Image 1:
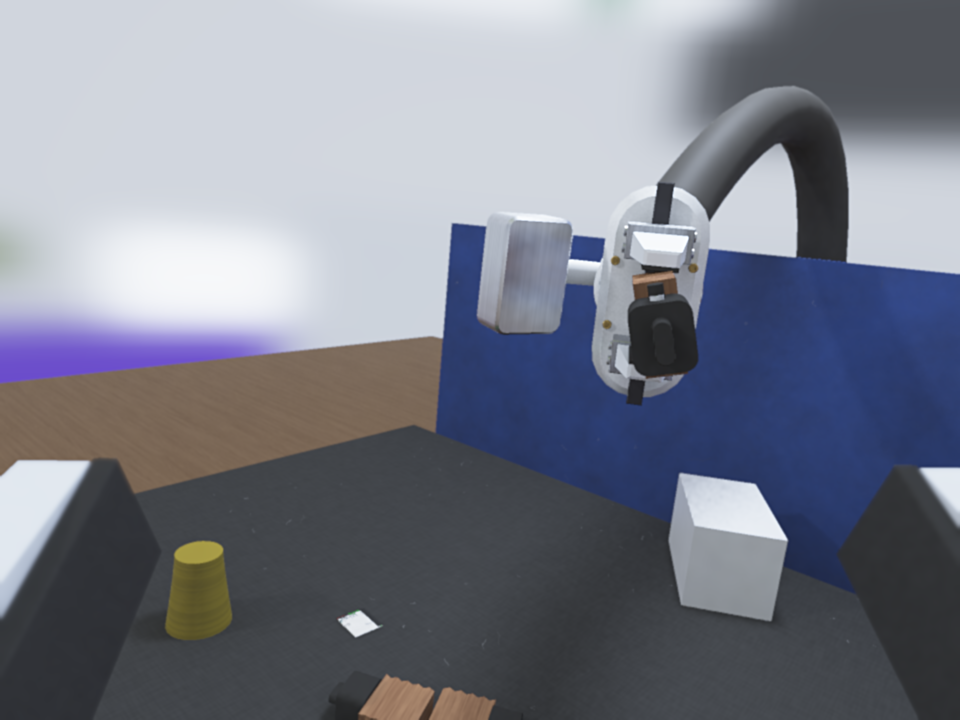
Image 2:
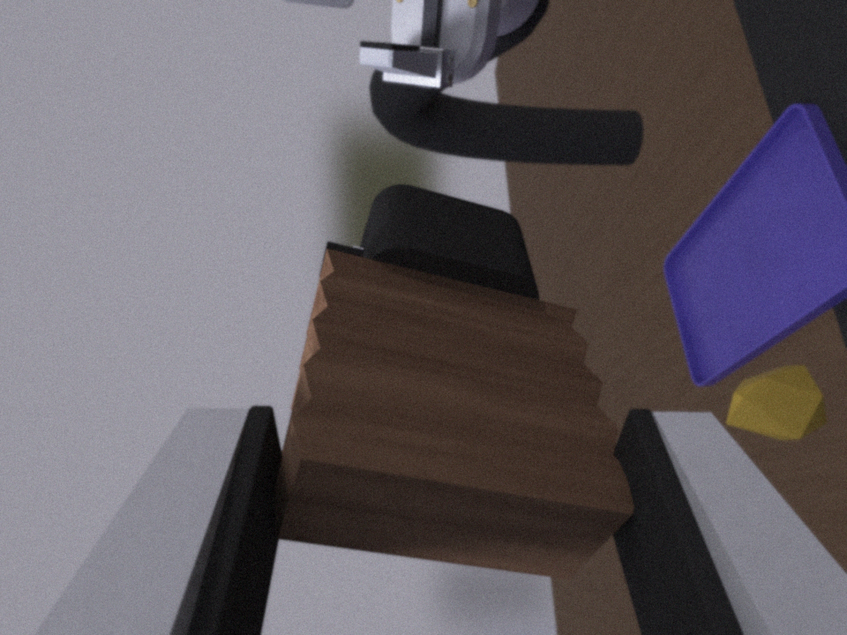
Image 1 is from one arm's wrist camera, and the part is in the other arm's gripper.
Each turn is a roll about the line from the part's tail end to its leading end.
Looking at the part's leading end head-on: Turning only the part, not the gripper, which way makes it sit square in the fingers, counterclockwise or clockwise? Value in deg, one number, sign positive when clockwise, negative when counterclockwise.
15.3
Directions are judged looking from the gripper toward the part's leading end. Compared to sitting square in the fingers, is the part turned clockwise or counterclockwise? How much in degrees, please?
clockwise, 15.3 degrees
